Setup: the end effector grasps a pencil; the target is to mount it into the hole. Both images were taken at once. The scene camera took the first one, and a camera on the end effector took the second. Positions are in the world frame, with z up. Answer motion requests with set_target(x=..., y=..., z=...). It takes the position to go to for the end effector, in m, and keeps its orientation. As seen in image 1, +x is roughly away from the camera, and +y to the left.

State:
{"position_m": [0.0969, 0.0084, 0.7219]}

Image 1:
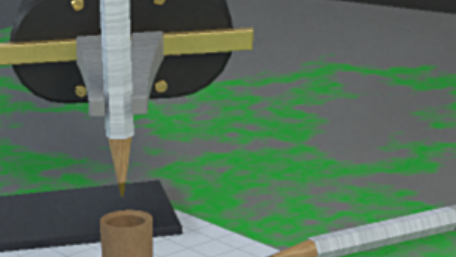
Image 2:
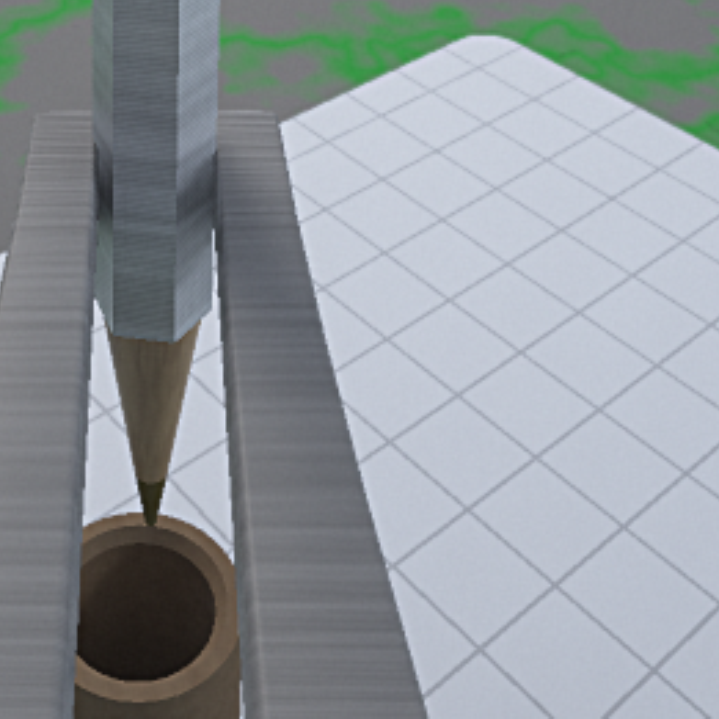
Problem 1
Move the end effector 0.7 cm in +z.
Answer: set_target(x=0.0969, y=0.0084, z=0.7289)
